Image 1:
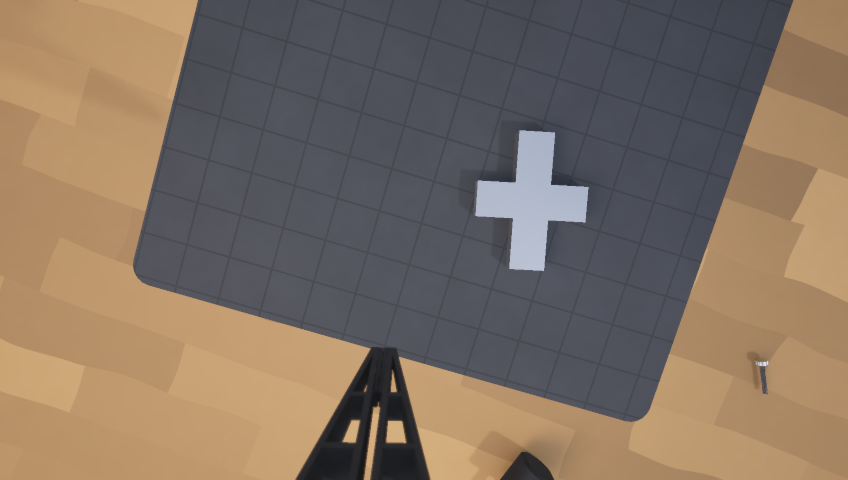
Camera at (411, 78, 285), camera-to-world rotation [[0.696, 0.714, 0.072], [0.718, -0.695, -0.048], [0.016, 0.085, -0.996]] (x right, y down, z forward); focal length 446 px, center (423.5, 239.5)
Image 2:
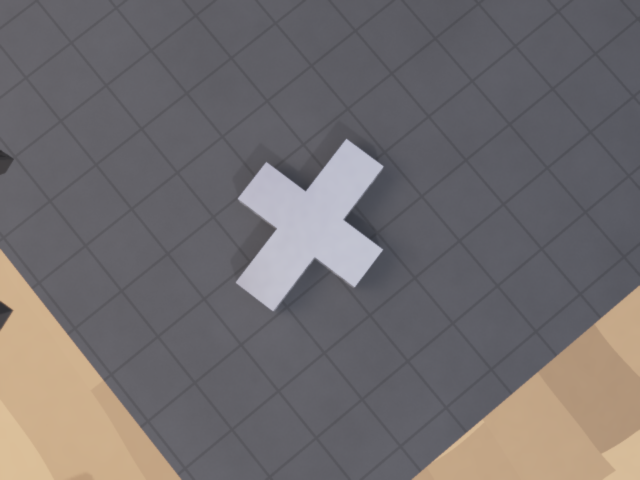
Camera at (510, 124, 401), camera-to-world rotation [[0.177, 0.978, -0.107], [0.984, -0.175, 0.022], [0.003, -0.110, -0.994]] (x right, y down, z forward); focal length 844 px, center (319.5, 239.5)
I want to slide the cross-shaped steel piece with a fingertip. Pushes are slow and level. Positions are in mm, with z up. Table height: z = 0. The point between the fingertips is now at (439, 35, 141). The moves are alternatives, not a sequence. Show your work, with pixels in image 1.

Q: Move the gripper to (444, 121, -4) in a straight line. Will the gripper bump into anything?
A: Path of the gripper's tip: (384, 354) to (499, 192)
Height above the table: 141 mm to -4 mm
After 151 mm, a finger hits the cross-shaped steel piece at (494, 206).
Answer: Yes

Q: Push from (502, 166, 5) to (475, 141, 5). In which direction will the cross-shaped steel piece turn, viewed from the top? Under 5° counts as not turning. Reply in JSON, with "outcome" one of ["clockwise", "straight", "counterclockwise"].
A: Center of mass: (529, 201)
Path: (616, 208) to (559, 205)
Looking along the push, its line passes 1 mm left of the center of mass.
That leaves almost no lever to turn it.
Answer: {"outcome": "straight"}

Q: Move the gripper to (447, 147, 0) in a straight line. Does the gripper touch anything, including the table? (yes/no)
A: Path of the gripper's tip: (384, 354) to (534, 168)
Height above the table: 141 mm to 0 mm
After 166 mm, a finger hits the cross-shaped steel piece at (529, 179).
Answer: yes

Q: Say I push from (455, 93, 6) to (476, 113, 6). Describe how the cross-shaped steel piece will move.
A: Center of mass: (529, 201)
Path: (482, 235) to (528, 237)
Looking along the push, its line passes 23 mm right of the center of mass.
Pushing on the right turns it counterclockwise.
Answer: It slides, and turns counterclockwise by about 20° (seen from above).

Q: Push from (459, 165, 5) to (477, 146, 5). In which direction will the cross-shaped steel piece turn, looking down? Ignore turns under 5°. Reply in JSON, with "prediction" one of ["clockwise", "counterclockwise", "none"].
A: Center of mass: (529, 201)
Path: (570, 159) to (567, 202)
Looking along the push, its line passes 24 mm left of the center of mass.
Pushing on the left turns it clockwise.
Answer: {"prediction": "clockwise"}

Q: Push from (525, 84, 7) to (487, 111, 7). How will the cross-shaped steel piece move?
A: Center of mass: (529, 201)
Path: (547, 323) to (538, 253)
Looking along the push, its line passes 1 mm right of the center of mass.
That leaves almost no lever to turn it.
Answer: It slides along with almost no turn.

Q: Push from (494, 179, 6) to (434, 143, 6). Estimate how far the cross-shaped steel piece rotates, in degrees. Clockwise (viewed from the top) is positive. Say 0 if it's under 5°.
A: Center of mass: (529, 201)
Path: (625, 185) to (517, 155)
Looking along the push, its line passes 25 mm right of the center of mass.
Pushing on the right turns it counterclockwise.
Answer: -31

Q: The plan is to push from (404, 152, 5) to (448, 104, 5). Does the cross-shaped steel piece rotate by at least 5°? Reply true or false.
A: Center of mass: (529, 201)
Path: (494, 110) to (487, 215)
Looking along the push, its line passes 26 mm right of the center of mass.
Pushing on the right turns it counterclockwise.
Answer: true
